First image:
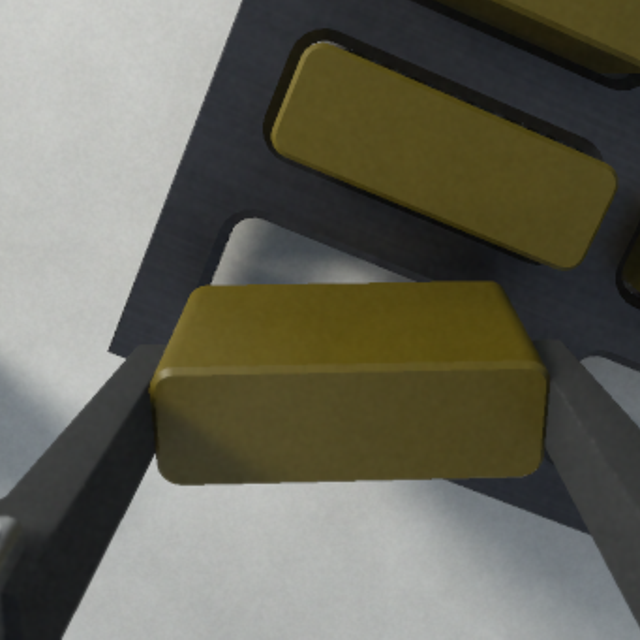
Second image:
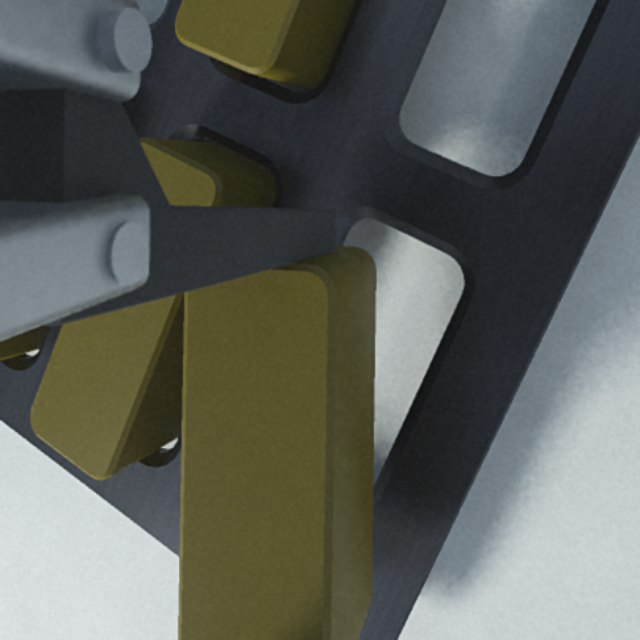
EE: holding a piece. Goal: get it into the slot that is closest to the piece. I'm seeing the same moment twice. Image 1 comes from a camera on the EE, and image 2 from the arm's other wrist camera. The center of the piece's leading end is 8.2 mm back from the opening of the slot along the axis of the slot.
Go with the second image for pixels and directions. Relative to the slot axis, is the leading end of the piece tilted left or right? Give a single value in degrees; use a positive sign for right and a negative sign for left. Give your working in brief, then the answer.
Leading end at (313, 424)
20 mm back along its center line: (274, 471)
If it were straight, that would be at (255, 469)
The difference has a component of 18.5 px right
At about 7.03 px/mm, that's 18.5 / 7.03 = 2.6 mm
Its back end leans asin(2.6 / 20) = 7° that way, so its leading end points left
So: -7

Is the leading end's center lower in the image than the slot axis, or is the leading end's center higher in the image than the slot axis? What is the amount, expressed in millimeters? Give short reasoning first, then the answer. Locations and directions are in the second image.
Leading end at (313, 424), slot at (338, 397)
Gap along the axis ≈ 8.2 mm
Pushed straight in, it lands at (332, 410)
Its miss has a component of 13.7 px down in the image
Scale that way ≈ 6.12 px/mm
Offset = 13.7 / 6.12 = 2.2 mm
So: lower, 2.2 mm

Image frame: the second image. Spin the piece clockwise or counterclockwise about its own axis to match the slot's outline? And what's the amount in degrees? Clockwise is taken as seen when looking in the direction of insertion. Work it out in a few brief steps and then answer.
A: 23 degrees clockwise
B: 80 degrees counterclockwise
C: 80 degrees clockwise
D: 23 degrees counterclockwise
Across its leading end, its midline runs from (259, 418) to (369, 431)
Matched to the slot, that would run from (264, 397) to (364, 453)
So it's rolled about 23° counterclockwise
So: A
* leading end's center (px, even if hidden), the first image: (348, 330)
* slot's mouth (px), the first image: (360, 321)
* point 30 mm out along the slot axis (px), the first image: (364, 389)
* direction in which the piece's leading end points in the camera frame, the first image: [-0.04, -0.30, 0.95]
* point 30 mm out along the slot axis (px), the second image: (257, 458)
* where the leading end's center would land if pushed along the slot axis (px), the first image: (348, 315)
